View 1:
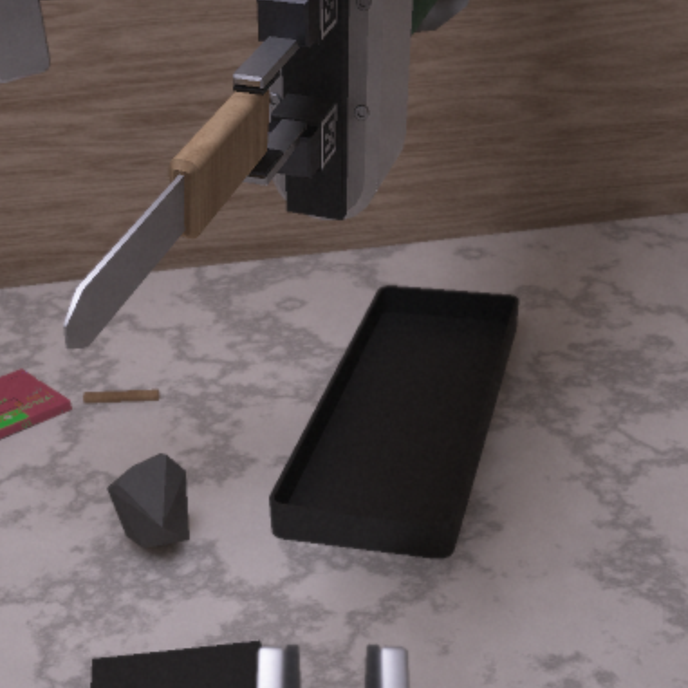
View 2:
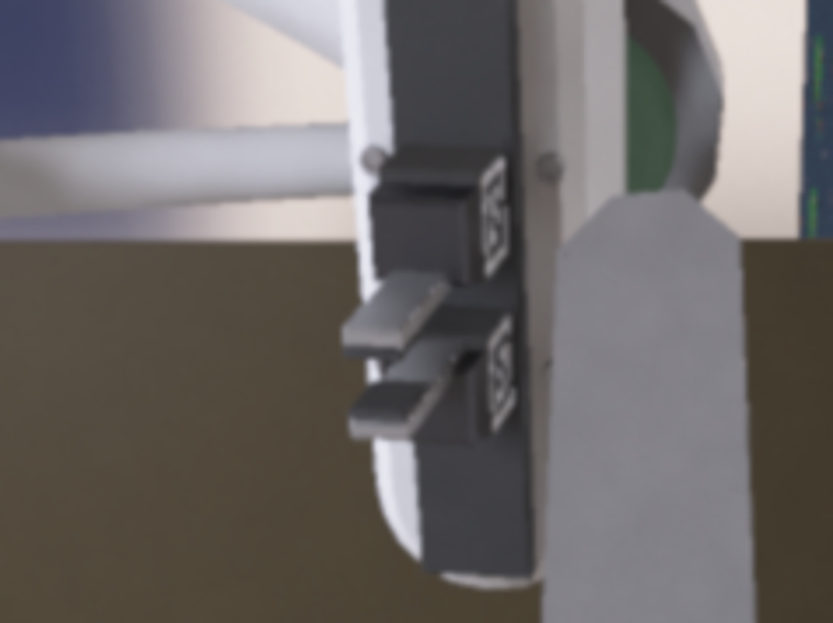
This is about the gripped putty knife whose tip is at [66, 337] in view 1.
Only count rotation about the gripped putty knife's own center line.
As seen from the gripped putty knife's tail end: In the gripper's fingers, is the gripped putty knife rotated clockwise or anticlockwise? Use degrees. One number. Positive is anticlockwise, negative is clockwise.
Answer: 5
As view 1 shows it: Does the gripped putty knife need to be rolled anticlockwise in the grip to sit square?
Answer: Yes
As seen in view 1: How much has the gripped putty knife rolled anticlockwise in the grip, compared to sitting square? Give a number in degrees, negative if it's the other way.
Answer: -5
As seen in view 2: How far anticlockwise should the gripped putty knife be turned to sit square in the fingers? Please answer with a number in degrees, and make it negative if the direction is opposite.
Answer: -5
